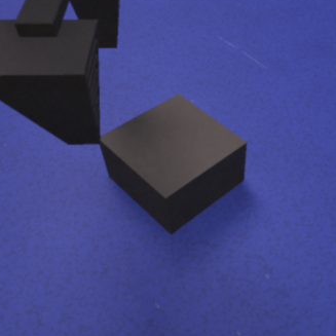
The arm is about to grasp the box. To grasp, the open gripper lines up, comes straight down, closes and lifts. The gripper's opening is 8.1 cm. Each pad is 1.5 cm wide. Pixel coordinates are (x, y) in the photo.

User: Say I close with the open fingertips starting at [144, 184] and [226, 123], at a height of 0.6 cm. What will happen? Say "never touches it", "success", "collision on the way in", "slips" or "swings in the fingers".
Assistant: collision on the way in
